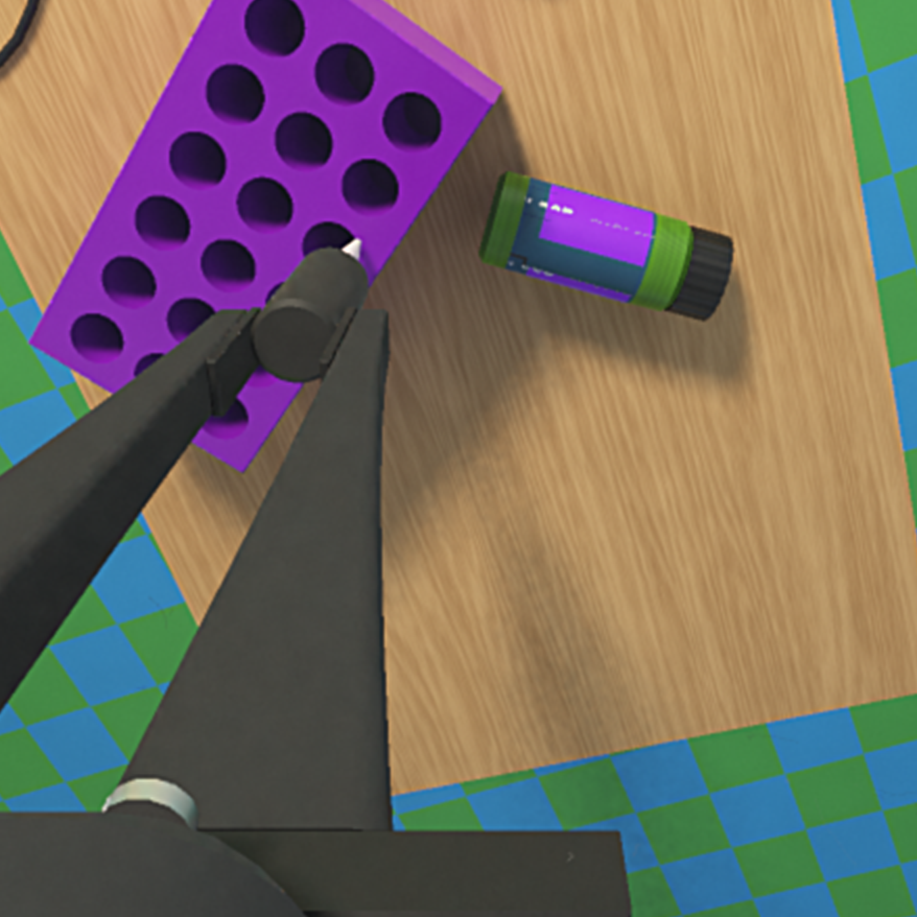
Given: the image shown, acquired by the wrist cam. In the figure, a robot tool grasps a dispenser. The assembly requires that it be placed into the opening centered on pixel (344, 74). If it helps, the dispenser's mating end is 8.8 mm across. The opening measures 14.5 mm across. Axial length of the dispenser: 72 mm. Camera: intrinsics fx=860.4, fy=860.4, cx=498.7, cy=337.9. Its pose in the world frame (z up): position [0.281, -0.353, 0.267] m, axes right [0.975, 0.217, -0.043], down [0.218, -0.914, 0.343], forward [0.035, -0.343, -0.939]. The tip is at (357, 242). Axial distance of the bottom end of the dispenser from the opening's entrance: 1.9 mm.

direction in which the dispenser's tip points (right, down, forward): [0.00, -0.35, 0.94]
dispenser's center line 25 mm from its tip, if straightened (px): (335, 269)
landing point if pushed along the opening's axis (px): (359, 241)
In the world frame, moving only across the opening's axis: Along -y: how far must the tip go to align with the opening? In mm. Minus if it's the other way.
-39.1
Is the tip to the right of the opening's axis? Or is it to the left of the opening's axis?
right
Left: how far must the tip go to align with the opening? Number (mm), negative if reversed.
+1.3
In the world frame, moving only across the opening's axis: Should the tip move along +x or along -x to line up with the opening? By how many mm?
10.0 mm -x
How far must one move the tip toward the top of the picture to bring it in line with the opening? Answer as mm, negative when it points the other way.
+40.4
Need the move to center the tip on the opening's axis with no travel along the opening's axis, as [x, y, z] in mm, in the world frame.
[-10.0, 39.1, 0.0]
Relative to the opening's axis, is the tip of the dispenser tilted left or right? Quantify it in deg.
2° left
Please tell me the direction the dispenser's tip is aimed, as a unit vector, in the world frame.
[-0.04, 0.00, -1.00]
